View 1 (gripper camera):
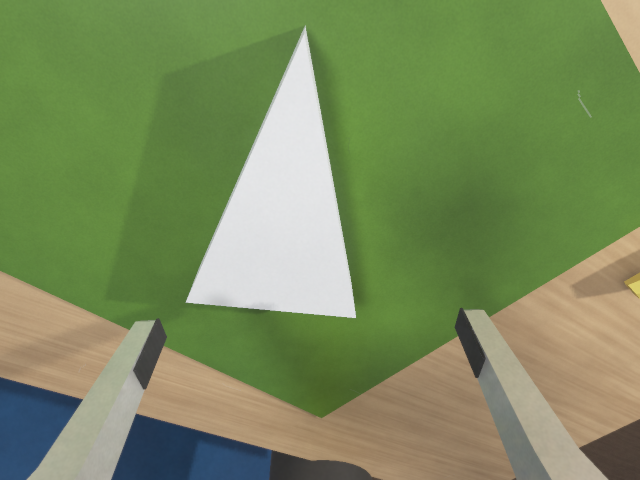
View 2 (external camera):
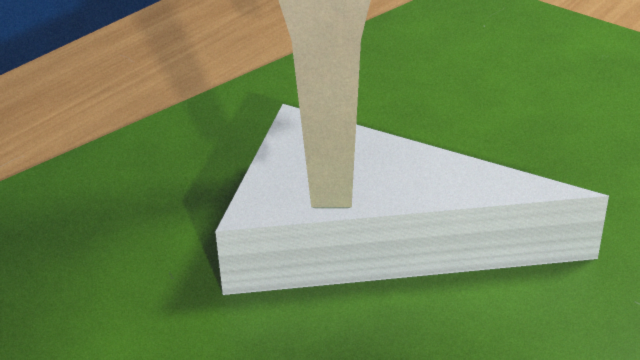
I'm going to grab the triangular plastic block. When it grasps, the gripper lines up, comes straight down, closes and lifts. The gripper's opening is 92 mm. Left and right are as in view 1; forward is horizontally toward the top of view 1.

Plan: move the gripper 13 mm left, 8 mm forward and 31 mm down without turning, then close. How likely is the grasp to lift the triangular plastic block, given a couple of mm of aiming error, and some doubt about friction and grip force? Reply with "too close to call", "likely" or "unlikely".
too close to call
